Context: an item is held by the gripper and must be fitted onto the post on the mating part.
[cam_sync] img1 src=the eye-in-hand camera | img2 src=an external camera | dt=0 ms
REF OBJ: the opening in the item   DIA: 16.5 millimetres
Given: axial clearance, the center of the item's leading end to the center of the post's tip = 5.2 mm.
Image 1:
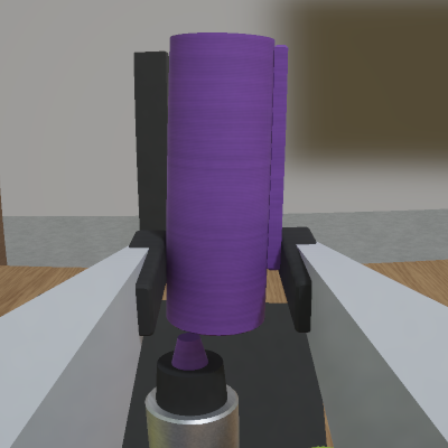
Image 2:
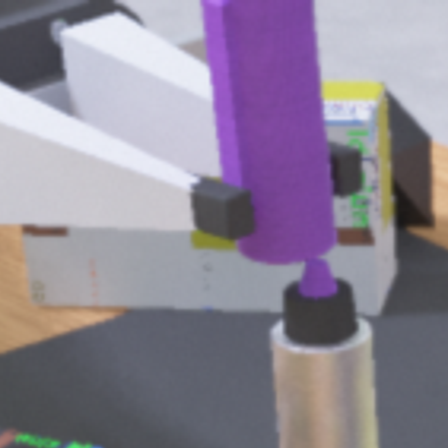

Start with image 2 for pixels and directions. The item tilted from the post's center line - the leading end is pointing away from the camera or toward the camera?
Away

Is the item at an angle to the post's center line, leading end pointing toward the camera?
No

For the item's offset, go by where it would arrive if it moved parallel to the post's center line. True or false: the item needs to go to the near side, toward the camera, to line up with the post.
False

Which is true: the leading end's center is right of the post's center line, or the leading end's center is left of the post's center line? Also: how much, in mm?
5.5 mm left

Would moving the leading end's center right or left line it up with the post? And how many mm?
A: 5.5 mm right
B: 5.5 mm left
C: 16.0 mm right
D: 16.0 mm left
A

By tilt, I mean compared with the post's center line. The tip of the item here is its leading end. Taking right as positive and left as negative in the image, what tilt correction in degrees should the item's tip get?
-2°
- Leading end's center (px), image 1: [215, 317]
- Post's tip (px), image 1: [188, 337]
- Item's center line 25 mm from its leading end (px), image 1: [218, 194]
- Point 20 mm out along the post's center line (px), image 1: [185, 244]
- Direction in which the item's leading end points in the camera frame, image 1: [-0.03, 0.99, 0.12]
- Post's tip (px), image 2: [316, 262]
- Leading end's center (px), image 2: [287, 244]
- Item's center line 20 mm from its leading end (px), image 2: [277, 149]
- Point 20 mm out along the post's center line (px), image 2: [310, 167]
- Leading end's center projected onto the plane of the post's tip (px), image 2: [289, 268]
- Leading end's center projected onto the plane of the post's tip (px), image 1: [216, 340]
